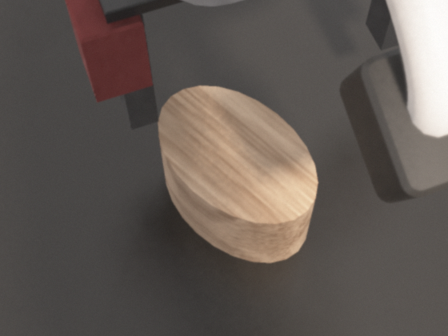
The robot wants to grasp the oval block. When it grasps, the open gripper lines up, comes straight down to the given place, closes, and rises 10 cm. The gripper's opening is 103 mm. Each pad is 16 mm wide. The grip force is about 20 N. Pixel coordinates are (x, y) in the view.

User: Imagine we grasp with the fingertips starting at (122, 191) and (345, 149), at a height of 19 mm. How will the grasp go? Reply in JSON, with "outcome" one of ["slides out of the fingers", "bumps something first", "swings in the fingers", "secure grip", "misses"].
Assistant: {"outcome": "secure grip"}
